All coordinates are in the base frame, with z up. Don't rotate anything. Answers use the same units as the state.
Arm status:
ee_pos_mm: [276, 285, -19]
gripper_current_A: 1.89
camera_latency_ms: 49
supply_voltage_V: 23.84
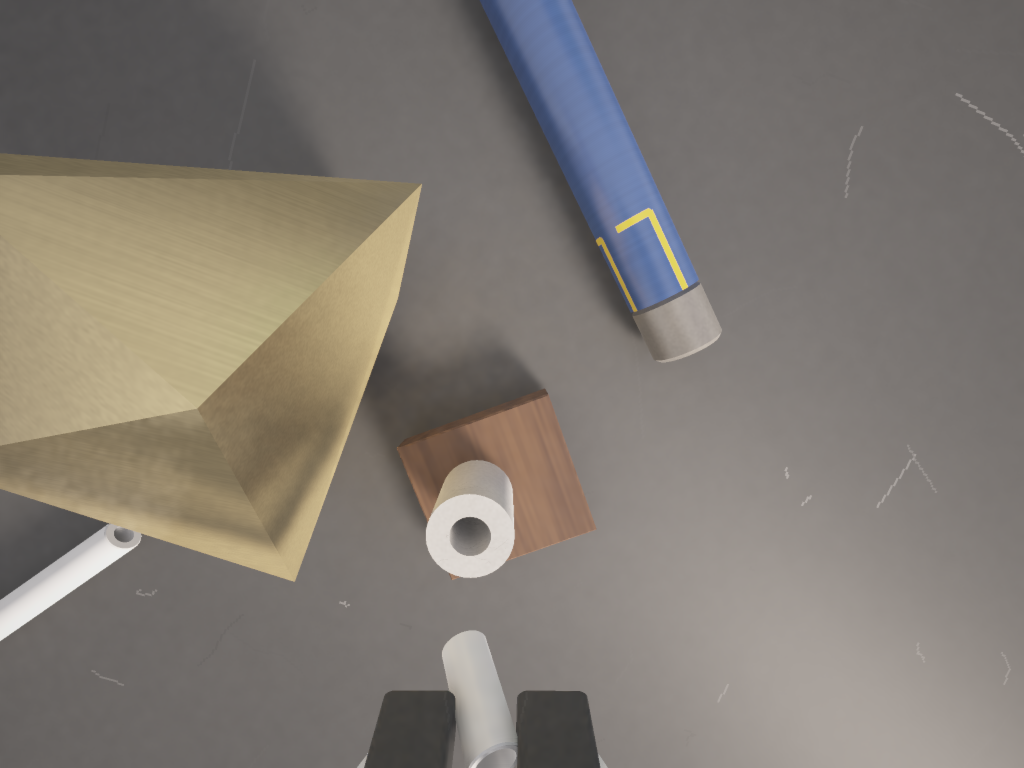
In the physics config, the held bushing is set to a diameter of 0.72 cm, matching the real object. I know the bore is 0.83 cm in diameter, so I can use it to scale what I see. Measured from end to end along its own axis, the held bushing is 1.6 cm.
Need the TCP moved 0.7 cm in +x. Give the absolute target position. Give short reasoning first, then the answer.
Now at [276, 285, -19]
Move by [7, 0, 0]
x: 276 + 7 = 283
y: 285 + 0 = 285
z: -19 + 0 = -19
Final answer: [283, 285, -19]
